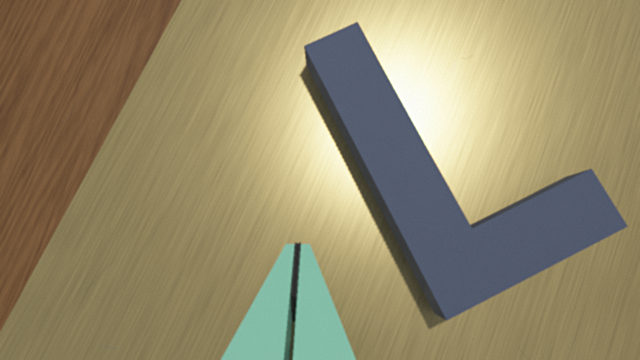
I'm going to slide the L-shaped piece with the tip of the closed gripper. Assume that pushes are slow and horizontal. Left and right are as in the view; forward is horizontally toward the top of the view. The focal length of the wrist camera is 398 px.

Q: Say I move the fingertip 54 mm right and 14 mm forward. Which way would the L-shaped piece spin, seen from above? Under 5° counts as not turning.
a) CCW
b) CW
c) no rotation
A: a

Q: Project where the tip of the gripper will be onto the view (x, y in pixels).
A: (437, 219)

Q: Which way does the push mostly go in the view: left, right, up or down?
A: right
